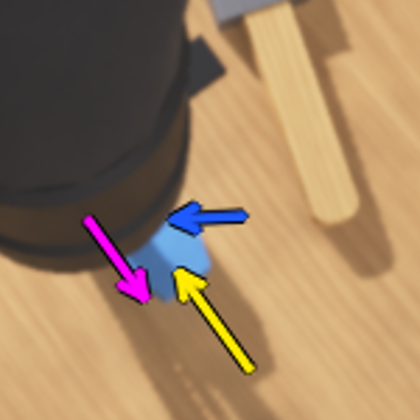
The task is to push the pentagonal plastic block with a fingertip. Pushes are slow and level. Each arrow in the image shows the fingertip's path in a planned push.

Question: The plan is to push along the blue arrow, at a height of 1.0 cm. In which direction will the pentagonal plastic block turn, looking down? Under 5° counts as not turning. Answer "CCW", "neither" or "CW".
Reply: CCW
